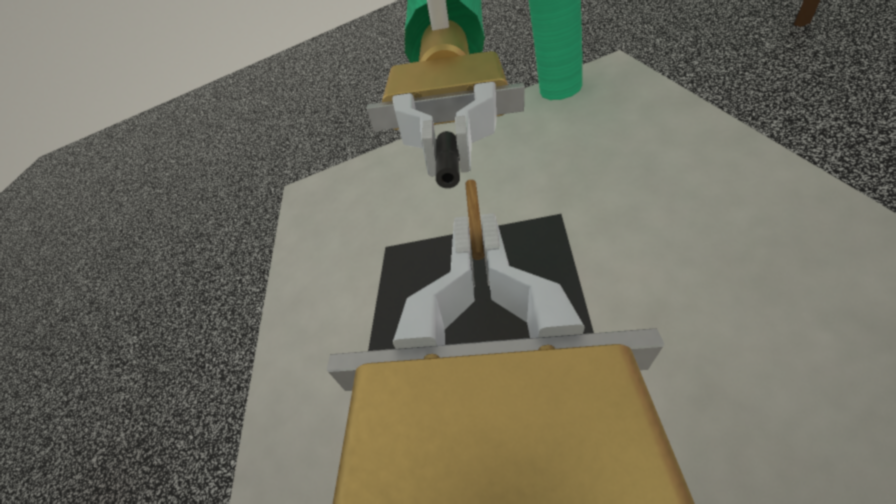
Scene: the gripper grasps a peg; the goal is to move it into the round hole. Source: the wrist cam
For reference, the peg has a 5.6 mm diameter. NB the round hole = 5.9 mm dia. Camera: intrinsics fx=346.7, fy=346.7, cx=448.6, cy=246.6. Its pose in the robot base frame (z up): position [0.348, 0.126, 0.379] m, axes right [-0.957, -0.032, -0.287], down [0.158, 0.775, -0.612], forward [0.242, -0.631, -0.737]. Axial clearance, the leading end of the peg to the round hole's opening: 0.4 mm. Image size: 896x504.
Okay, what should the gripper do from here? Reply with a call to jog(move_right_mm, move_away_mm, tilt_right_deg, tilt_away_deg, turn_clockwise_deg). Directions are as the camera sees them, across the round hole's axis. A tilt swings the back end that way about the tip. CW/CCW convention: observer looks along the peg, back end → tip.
jog(-11.3, -3.7, 0, -6, 0)

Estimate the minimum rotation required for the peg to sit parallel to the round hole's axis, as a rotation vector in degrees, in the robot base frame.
[6, 0, 1]

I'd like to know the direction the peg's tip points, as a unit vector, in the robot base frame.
[0.06, -1.00, 0.04]

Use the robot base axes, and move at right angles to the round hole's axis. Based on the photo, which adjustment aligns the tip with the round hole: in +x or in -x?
+x

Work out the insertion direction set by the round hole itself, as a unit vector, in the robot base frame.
[0.07, -1.00, -0.06]
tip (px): (470, 183)
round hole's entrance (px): (447, 178)
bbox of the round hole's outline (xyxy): [441, 173, 453, 183]
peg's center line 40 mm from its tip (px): (477, 246)
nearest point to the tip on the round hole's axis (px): (447, 179)
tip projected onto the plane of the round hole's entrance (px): (470, 183)
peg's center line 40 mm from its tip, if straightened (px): (476, 239)
